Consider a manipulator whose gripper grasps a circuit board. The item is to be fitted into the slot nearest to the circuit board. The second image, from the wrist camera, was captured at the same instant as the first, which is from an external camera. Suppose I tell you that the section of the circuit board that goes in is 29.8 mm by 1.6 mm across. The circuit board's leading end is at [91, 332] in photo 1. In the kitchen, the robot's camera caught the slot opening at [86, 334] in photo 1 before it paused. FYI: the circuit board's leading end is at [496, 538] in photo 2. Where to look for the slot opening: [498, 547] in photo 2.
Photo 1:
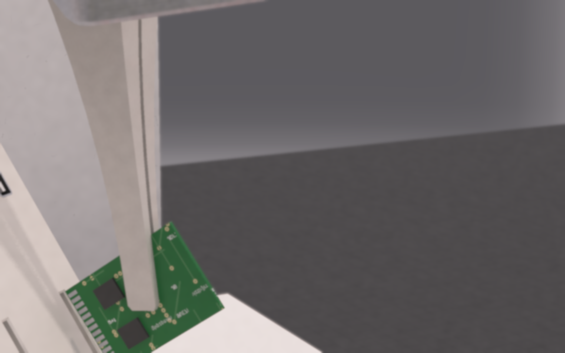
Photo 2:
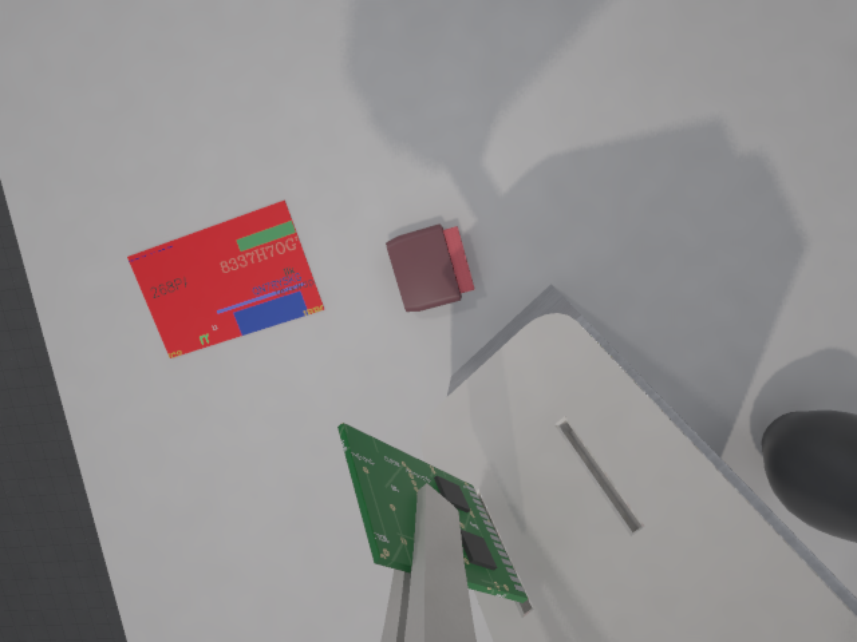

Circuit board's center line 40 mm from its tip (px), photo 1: [183, 274]
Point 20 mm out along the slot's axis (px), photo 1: [132, 308]
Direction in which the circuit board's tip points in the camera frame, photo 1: [-0.74, 0.48, 0.47]
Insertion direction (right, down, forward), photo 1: [-0.77, 0.46, 0.45]
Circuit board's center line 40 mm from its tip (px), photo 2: [378, 492]
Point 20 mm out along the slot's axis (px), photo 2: [445, 527]
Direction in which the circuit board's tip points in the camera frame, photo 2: [0.63, 0.48, 0.62]
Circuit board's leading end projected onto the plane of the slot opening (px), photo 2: [504, 542]
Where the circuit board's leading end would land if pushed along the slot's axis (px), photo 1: [83, 336]
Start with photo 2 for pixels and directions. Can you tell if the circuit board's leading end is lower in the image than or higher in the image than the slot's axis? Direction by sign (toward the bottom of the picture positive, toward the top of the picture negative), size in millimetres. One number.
-1.5
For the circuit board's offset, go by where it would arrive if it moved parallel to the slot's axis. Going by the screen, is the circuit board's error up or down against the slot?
The error is up on the screen.
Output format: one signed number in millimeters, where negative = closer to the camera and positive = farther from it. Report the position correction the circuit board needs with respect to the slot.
1.4
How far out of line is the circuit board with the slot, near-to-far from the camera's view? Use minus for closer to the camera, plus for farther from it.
-1.4 mm
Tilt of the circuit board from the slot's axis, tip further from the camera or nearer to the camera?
Further
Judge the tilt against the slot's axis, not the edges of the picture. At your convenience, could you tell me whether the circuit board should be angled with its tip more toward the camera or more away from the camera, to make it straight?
Toward
